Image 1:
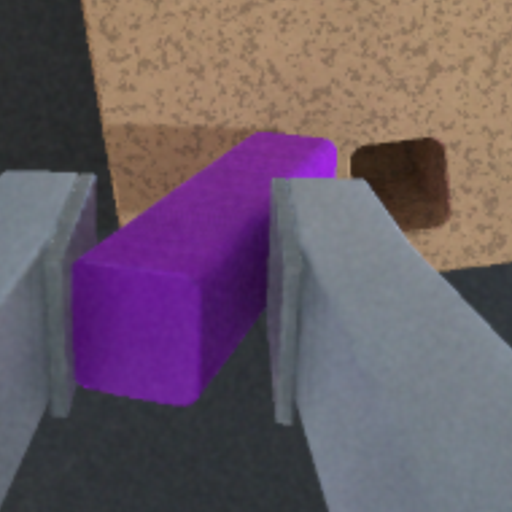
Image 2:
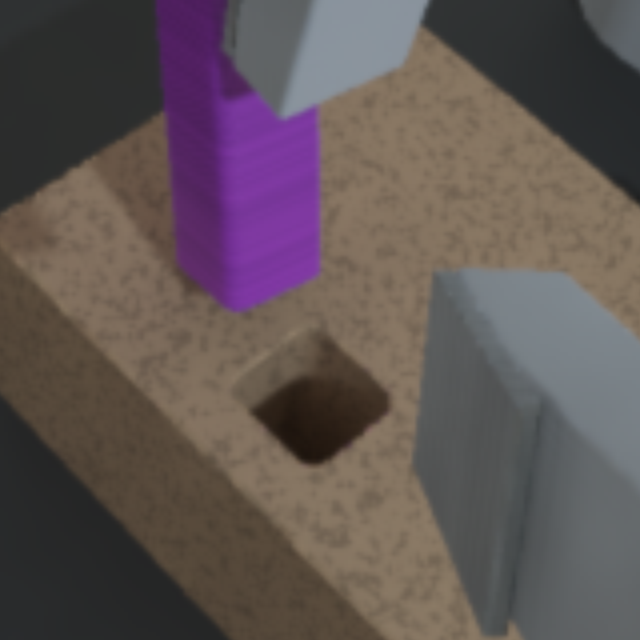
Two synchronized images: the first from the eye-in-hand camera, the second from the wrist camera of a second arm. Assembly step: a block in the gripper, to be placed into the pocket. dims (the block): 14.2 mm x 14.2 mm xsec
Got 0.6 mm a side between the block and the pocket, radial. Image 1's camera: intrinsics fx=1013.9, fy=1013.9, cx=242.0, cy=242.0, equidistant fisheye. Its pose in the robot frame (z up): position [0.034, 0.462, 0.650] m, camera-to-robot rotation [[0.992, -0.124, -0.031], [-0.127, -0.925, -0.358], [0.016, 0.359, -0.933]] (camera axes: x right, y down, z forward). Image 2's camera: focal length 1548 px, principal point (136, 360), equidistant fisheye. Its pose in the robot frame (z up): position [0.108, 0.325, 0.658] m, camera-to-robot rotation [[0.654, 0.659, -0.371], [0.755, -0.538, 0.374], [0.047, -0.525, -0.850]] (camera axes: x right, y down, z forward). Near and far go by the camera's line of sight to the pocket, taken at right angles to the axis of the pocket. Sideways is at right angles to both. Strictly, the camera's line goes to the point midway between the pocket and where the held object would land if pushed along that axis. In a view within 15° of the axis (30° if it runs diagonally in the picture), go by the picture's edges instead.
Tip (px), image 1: (290, 178)
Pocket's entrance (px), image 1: (400, 188)
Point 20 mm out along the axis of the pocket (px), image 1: (423, 231)
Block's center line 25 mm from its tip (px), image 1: (244, 224)
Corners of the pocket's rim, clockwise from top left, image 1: (348, 147), (444, 136), (449, 227), (357, 238)
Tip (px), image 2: (248, 266)
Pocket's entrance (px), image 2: (313, 394)
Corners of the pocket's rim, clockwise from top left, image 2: (224, 386), (314, 319), (400, 401), (311, 472)
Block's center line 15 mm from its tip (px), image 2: (243, 168)
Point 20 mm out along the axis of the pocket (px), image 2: (338, 302)
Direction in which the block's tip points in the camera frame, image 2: [0.08, 0.74, 0.67]
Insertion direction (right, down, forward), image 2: [-0.05, 0.53, 0.85]
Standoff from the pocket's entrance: 3.3 mm
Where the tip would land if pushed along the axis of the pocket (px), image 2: (245, 281)
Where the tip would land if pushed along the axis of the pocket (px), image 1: (289, 172)
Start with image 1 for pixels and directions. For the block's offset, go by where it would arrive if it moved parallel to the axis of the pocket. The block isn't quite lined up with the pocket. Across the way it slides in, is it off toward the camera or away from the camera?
toward
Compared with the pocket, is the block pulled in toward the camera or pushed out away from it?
Pulled in
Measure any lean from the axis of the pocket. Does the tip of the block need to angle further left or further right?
Further left
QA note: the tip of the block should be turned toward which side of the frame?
Left
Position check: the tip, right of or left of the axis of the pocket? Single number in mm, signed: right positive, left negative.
-15.7
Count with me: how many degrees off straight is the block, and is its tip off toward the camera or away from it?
9.4 degrees, away from the camera.
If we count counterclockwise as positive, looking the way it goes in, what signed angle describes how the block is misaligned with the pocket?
-9.2°
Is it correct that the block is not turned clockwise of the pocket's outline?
No
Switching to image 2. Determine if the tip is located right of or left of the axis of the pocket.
Left
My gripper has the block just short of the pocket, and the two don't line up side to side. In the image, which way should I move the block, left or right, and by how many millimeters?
Right, 11.4 mm
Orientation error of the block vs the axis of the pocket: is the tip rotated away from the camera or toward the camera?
Toward
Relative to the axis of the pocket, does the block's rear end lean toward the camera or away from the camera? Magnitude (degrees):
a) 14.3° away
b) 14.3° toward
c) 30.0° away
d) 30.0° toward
a
